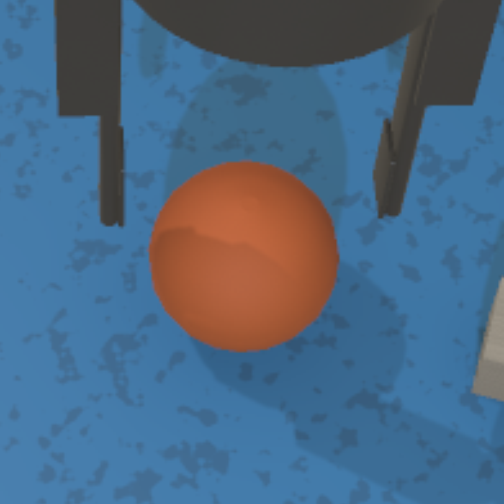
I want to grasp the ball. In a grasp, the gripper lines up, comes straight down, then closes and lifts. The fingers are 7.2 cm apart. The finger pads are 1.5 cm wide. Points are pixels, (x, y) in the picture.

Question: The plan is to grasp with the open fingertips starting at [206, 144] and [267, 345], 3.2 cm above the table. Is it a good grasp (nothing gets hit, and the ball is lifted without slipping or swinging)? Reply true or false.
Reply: true
